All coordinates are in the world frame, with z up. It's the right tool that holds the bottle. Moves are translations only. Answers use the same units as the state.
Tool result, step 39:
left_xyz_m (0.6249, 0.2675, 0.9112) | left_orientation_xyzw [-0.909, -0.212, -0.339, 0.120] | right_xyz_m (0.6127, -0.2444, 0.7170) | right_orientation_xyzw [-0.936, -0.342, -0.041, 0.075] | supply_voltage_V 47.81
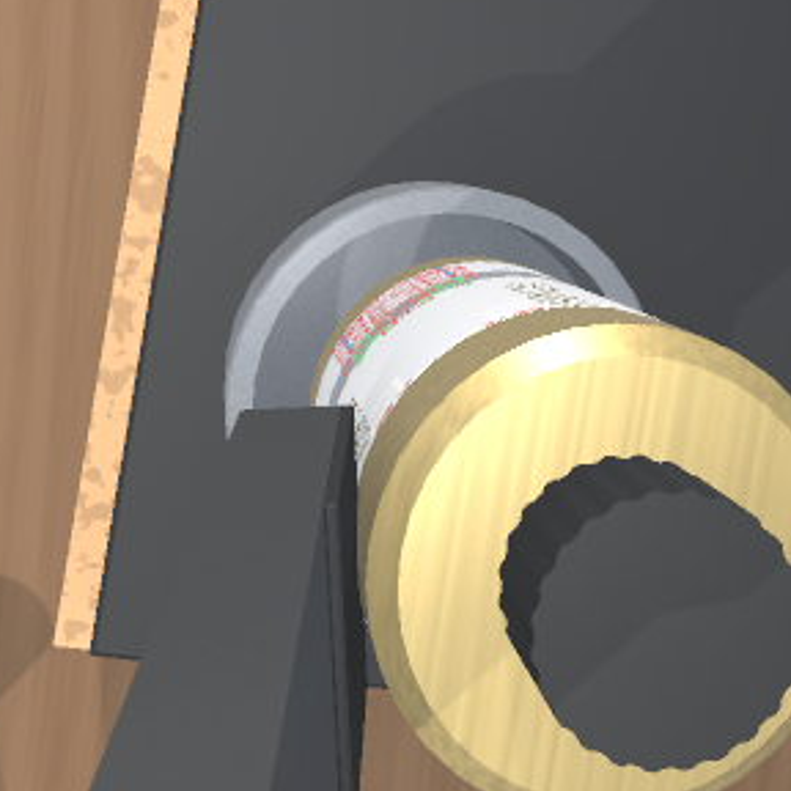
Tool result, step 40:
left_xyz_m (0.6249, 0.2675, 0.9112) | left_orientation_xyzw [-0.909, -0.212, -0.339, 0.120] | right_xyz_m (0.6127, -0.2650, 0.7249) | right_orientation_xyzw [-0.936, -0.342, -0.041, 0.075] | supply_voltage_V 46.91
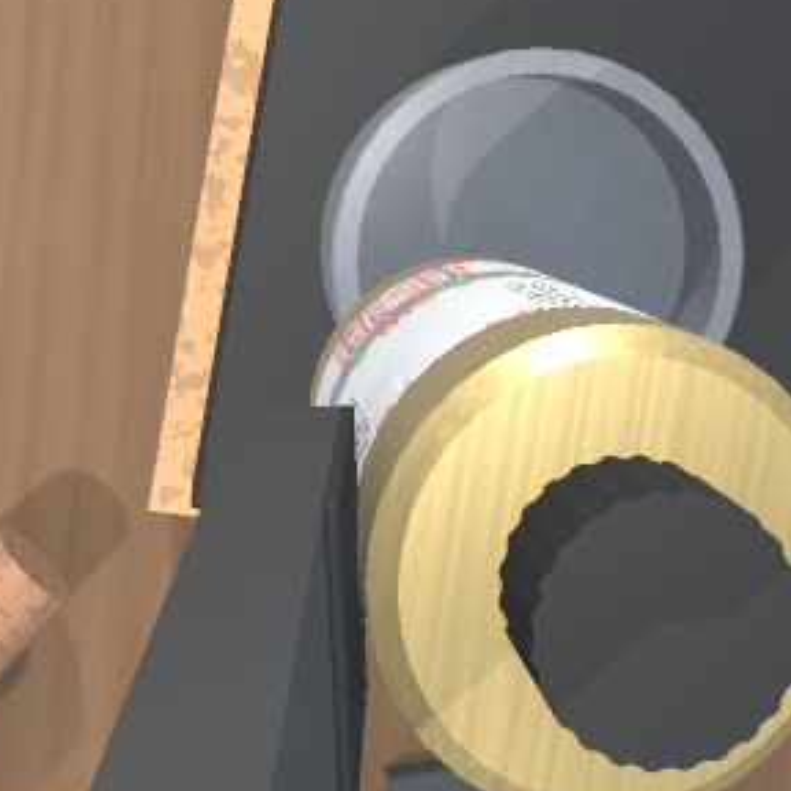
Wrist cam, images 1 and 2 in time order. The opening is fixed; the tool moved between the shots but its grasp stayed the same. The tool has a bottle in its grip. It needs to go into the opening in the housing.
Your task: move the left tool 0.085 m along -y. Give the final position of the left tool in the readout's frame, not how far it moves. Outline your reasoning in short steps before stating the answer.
Now at (0.6249, 0.2675, 0.9112)
Move by (0.0000, -0.0850, 0.0000)
x: 0.6249 + 0.0000 = 0.6249
y: 0.2675 - 0.0850 = 0.1825
z: 0.9112 + 0.0000 = 0.9112
Answer: (0.6249, 0.1825, 0.9112)

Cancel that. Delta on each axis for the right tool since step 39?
(0.0000, -0.0206, 0.0079)
